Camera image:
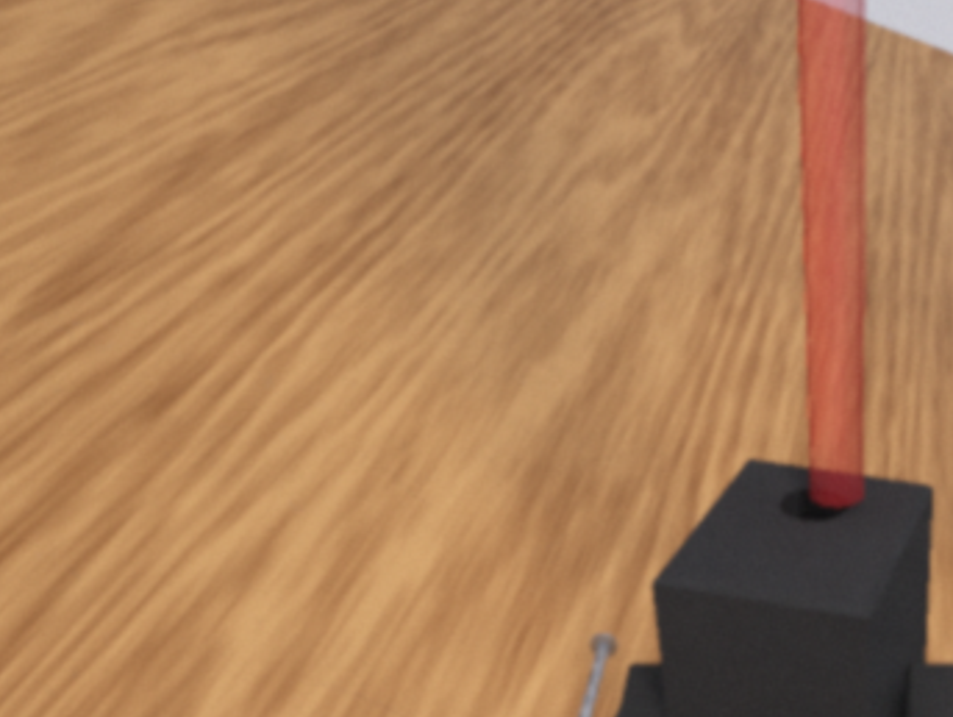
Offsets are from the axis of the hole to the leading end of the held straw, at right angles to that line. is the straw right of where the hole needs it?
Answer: yes
